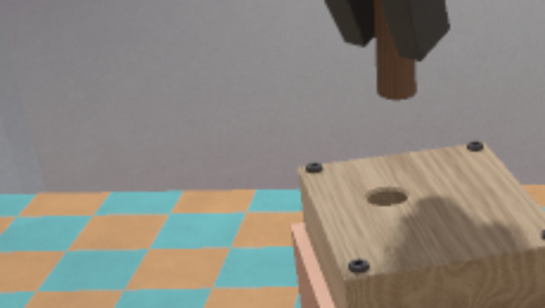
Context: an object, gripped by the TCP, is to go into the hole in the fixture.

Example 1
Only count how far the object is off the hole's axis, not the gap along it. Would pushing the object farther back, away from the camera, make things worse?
Yes

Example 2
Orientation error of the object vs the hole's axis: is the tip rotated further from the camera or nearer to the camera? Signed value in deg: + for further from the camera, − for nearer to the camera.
6

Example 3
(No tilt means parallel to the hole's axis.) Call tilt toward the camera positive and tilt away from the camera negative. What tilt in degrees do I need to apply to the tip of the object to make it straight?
+6°
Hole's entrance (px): (387, 196)
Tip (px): (396, 91)
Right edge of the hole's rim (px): (407, 194)
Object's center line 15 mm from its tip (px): (395, 50)
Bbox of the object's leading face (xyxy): [377, 83, 416, 100]
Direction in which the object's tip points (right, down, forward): [-0.03, 0.81, 0.59]
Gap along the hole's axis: 33.3 mm
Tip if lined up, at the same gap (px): (380, 104)
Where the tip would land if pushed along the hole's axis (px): (402, 181)
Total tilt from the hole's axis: 6°
